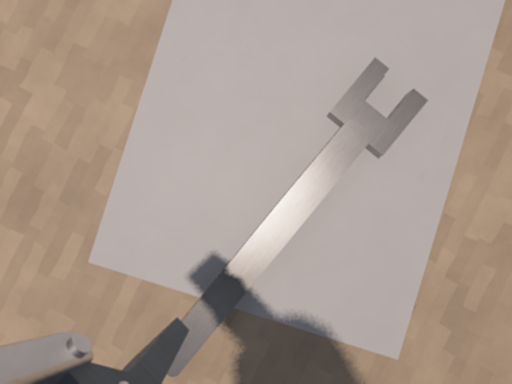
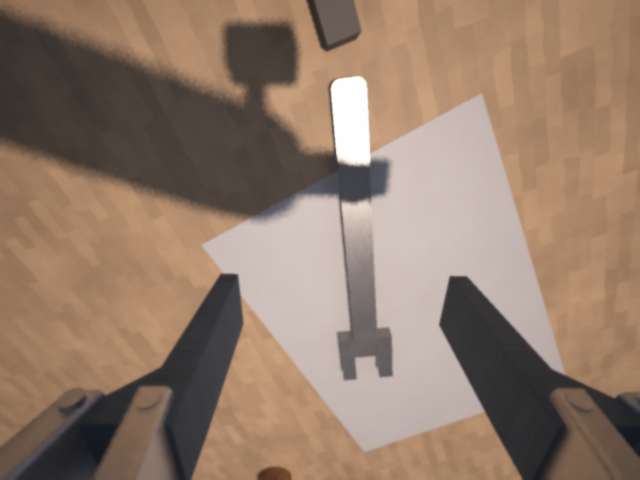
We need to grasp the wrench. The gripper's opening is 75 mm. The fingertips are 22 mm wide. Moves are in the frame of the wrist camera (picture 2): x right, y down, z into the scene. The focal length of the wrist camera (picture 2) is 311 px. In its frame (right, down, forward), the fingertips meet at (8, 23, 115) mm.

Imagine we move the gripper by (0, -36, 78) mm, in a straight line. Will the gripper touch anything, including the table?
No
